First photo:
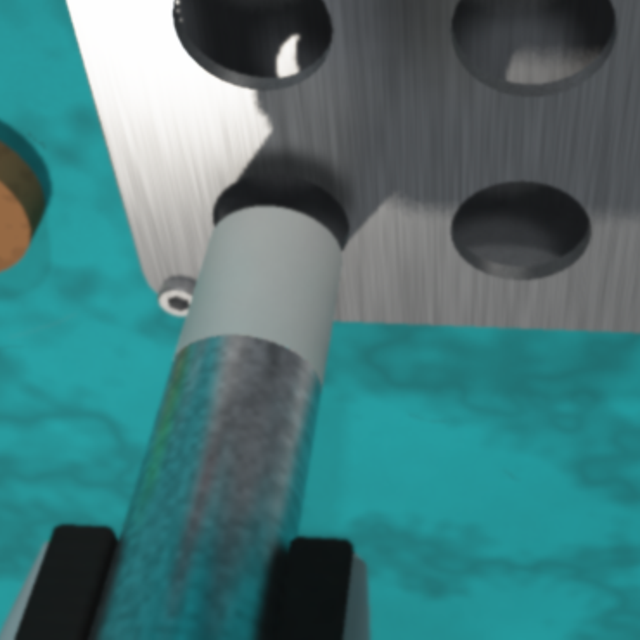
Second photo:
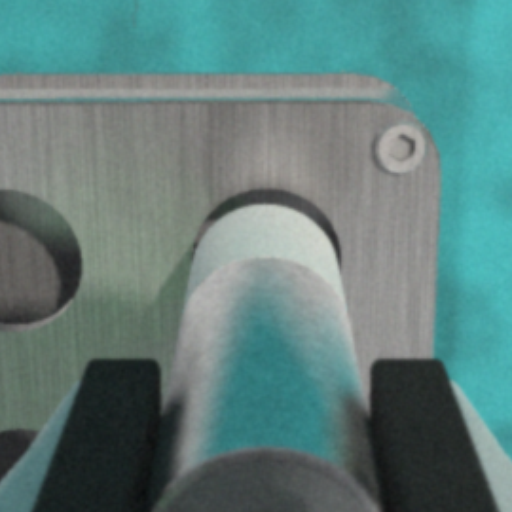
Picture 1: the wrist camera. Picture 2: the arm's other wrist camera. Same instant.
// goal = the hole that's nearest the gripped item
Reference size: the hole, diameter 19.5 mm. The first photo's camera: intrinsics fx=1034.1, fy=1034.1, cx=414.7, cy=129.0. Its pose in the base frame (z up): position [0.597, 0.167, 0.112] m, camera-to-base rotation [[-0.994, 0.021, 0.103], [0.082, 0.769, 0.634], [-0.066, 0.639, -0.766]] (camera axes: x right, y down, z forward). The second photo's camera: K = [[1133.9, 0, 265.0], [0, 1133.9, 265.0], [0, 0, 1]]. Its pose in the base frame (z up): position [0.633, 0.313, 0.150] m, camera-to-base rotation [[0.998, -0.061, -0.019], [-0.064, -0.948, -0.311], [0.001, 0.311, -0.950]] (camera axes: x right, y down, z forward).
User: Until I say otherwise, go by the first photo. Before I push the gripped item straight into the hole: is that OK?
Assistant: Yes. It's lined up and straight, so guide it straight in.
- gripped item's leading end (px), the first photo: [276, 252]
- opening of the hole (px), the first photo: [281, 225]
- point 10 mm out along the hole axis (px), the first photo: [268, 278]
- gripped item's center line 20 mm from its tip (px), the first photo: [248, 372]
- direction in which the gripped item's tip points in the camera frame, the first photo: [0.07, -0.64, 0.76]
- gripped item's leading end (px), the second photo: [264, 274]
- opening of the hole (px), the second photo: [266, 261]
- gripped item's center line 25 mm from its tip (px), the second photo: [265, 350]
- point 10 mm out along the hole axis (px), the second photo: [266, 286]
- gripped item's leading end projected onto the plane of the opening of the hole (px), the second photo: [264, 261]
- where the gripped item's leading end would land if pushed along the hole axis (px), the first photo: [282, 225]
